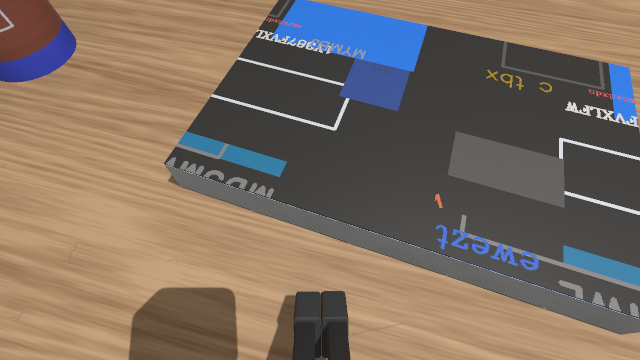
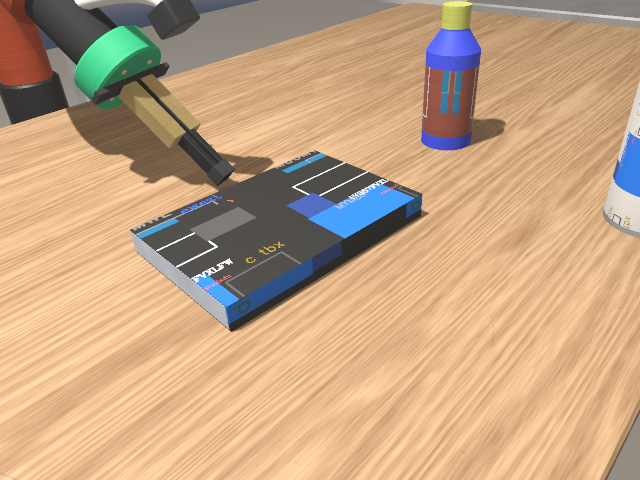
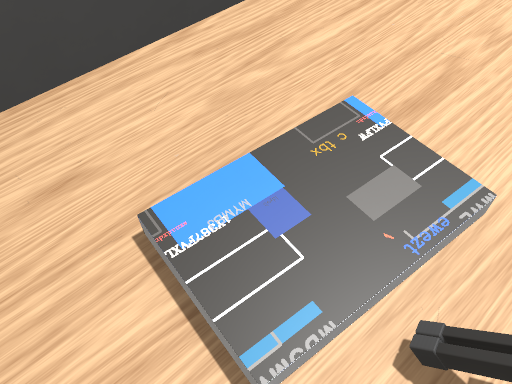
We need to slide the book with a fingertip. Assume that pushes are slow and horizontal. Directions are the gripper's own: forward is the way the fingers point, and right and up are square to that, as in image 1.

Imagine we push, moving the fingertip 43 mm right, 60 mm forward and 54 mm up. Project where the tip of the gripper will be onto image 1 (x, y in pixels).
(403, 138)

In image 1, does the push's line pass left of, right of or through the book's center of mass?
Through it

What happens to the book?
It slides along with almost no turn.
